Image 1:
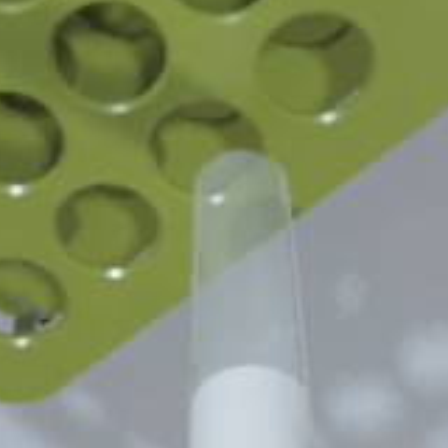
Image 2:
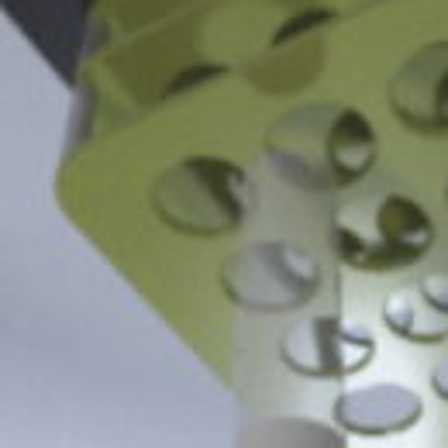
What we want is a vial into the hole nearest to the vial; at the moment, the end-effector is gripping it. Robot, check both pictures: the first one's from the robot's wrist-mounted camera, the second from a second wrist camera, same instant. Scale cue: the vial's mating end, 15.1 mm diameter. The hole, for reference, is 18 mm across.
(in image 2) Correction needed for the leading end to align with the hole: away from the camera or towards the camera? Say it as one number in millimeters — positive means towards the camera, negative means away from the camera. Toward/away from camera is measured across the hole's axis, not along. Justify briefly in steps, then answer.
Image 2: leading end at [290, 181], hole at [321, 147]
Image 1: leading end at [241, 187], hole at [206, 153]
Let g be the gap along the axis, d the offset away from image 2's camera, and s the offset to the right in image 2
s ≈ -5.3 mm
In image 2 it looks 5.3 mm out along the axis: 0.63 g + 0.78 d + 0.02 s = 5.3
In image 1 it looks 5.5 mm out along the axis: 0.49 g - 0.85 d + 0.21 s = 5.5
Solving: g = 10.6 mm, d = -1.7 mm
Answer: -1.7
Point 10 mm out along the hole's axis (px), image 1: [206, 183]
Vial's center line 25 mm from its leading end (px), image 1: [244, 277]
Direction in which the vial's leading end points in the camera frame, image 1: [0.00, -0.57, 0.82]
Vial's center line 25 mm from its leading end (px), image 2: [290, 291]
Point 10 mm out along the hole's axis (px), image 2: [322, 186]
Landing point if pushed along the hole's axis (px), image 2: [290, 140]
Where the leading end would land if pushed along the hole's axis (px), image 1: [239, 154]
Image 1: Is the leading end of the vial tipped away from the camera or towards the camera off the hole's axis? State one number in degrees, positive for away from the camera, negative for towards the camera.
0
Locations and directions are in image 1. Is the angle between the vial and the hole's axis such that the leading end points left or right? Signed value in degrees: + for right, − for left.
0
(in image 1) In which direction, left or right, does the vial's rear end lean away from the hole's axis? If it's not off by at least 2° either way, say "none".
none
